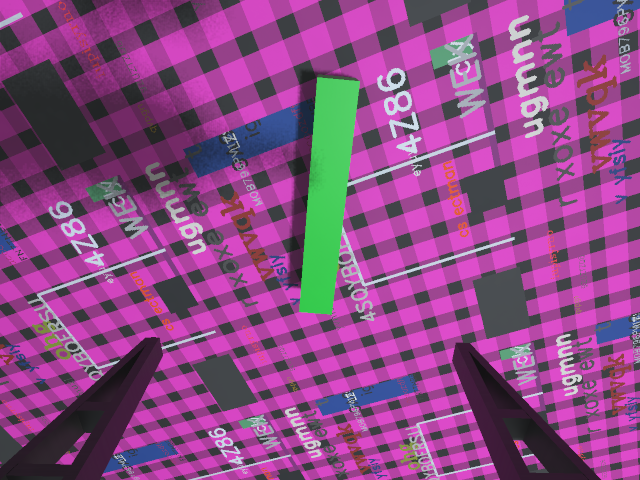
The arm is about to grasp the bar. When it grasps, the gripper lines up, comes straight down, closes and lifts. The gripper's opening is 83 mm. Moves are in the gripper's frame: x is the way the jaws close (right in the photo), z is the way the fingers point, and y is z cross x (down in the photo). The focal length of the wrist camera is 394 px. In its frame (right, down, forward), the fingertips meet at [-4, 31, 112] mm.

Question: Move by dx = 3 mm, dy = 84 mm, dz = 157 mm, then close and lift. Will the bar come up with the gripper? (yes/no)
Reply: yes

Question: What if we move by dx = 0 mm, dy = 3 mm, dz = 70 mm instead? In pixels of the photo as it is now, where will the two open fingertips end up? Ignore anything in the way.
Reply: [220, 246] and [406, 249]
